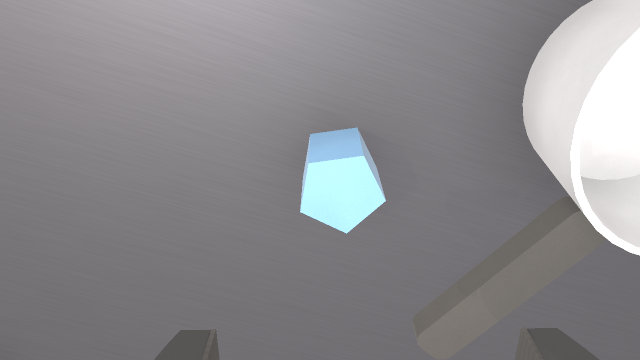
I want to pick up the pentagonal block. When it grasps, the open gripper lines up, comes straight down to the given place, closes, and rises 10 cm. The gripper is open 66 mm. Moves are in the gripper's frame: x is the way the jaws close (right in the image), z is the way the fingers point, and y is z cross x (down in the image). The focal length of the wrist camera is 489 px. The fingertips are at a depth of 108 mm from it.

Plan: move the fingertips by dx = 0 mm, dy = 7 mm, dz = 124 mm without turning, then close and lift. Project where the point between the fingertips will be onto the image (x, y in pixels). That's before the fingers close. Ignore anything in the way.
[342, 167]

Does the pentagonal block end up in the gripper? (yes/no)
no

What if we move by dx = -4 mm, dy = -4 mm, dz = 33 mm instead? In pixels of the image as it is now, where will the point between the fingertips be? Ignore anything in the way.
[341, 251]

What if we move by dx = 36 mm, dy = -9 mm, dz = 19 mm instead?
[506, 263]
